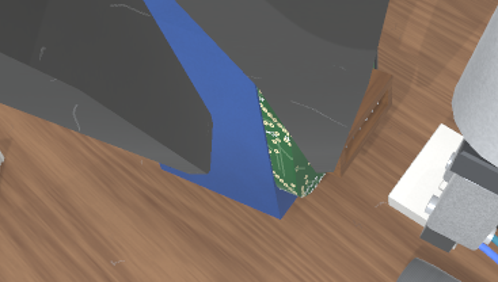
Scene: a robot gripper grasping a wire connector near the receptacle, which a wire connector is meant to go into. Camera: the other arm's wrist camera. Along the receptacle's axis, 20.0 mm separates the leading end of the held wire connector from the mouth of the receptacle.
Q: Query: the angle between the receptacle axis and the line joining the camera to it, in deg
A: 70.8

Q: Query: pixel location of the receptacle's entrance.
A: (367, 125)

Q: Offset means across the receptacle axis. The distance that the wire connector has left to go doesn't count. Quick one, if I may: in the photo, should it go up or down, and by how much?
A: Up, 5.7 mm

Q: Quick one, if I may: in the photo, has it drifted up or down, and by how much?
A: Down, 5.7 mm

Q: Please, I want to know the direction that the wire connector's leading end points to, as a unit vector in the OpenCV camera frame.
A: [-0.83, -0.52, 0.20]

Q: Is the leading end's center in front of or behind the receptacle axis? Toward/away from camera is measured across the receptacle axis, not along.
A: in front

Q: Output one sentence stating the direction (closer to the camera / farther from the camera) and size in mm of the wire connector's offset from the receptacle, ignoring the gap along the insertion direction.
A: The wire connector is 5.9 mm closer to the camera.

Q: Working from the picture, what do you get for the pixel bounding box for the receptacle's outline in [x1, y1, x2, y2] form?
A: [344, 88, 388, 164]

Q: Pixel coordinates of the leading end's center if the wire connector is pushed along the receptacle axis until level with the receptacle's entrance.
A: (354, 140)

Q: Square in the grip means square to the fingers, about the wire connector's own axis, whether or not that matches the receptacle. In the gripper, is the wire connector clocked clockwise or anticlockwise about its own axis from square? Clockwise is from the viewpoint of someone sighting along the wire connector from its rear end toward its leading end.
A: anticlockwise

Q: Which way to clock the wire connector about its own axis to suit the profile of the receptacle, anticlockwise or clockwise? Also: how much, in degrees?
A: 14.6° clockwise

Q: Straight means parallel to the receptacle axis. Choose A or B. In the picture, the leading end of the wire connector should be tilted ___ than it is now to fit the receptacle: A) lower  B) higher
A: A

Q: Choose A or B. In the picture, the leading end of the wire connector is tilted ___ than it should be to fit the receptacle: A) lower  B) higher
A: B

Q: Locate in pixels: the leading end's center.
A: (414, 163)
